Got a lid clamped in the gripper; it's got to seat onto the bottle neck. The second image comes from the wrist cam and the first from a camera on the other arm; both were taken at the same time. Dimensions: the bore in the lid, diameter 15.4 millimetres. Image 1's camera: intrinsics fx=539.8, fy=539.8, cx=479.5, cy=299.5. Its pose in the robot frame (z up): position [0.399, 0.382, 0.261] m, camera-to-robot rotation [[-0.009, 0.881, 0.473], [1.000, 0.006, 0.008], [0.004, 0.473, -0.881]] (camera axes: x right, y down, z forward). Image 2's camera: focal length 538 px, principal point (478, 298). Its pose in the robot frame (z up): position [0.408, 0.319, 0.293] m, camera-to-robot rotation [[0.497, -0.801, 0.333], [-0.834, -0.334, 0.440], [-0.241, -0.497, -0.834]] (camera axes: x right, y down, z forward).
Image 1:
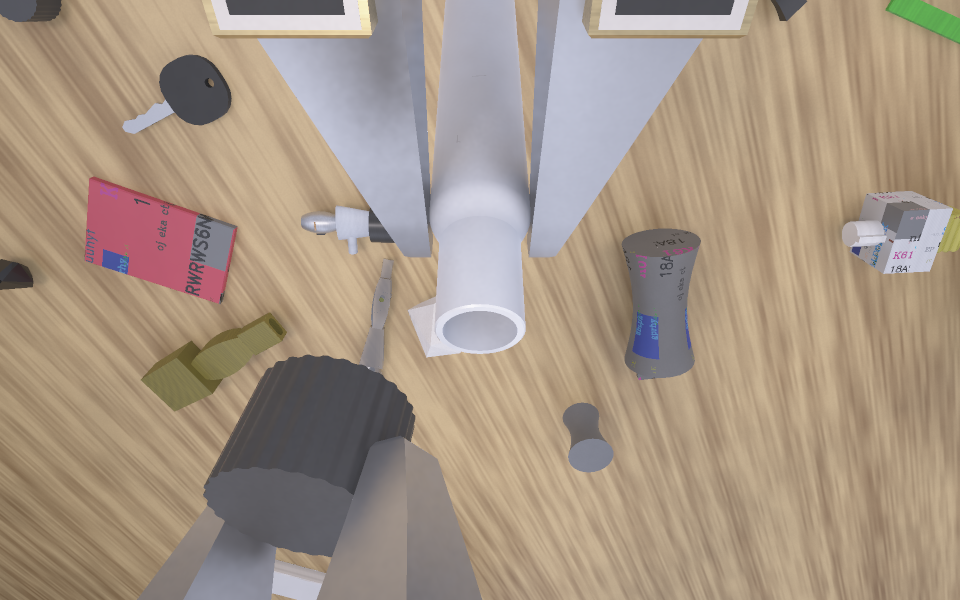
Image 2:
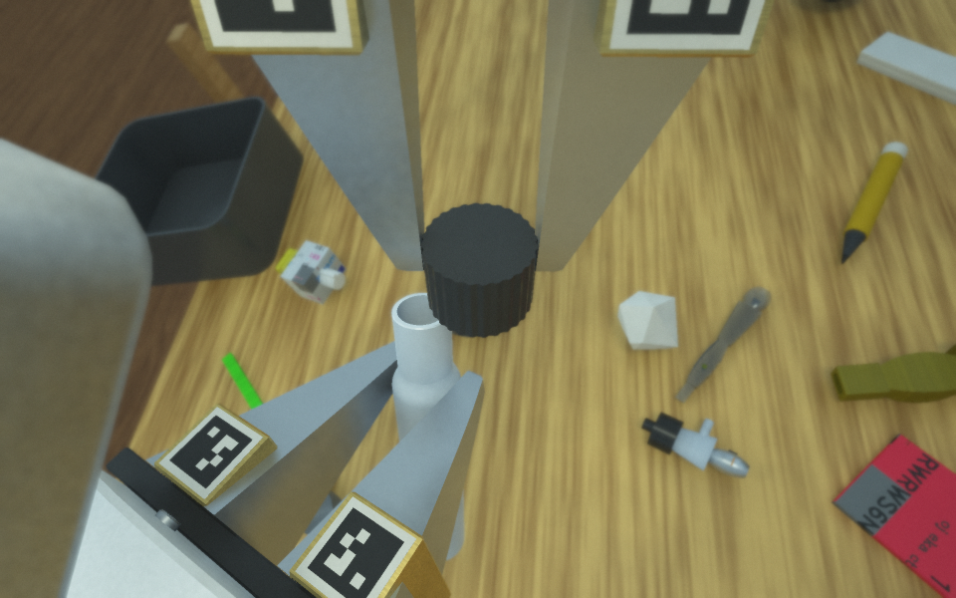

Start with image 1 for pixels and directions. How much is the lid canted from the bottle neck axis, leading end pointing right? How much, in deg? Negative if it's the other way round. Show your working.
Leading end at (337, 407)
10 mm back along its center line: (311, 478)
If it were straight, that would be at (325, 486)
The difference has a component of 12.4 px left
At about 8.8 px/mm, that's 12.4 / 8.8 = 1.4 mm
Its back end leans asin(1.4 / 10) = 8° that way, so its leading end points right
Answer: 8
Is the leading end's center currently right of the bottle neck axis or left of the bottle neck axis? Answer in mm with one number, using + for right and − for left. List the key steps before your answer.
Leading end at (337, 407), bottle neck at (479, 331)
Gap along the axis ≈ 13.8 mm
Pushed straight on, it lands at (352, 318)
Its miss has a component of 128.0 px left
Scale that way ≈ 6.88 px/mm
Offset = 128.0 / 6.88 = 18.6 mm
Answer: -18.6
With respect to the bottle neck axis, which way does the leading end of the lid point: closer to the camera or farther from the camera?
farther
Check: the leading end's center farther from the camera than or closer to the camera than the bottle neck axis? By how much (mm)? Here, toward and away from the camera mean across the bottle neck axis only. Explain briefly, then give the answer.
Image 1: leading end at (337, 407), bottle neck at (479, 331)
Image 2: leading end at (480, 295), bottle neck at (421, 309)
Let g be the gap along the axis, d the offset away from image 1's camera, and s the offset to the right in image 1
s ≈ -18.6 mm
In image 1 it looks 9.7 mm out along the axis: 0.85 g + 0.53 d + 0.07 s = 9.7
In image 2 it looks 11.5 mm across the axis (right is positive): 0.75 d - 0.67 s = 11.5
Solving: g = 13.7 mm, d = -1.3 mm
Answer: 1.3 mm closer
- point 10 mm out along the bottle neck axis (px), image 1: (479, 393)
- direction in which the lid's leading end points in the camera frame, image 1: [0.11, -0.67, 0.73]
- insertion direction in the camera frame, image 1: [0.00, -0.81, 0.58]
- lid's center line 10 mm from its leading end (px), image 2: (479, 259)
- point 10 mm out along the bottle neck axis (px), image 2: (418, 273)
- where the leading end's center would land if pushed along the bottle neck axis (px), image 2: (479, 348)
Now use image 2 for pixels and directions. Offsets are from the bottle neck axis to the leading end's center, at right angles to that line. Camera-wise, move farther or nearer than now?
Farther
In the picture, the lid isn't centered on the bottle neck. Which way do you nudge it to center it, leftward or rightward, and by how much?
Leftward, 12.4 mm
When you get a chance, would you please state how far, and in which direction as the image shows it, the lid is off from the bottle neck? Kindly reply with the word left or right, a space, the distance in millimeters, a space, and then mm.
right 12.4 mm
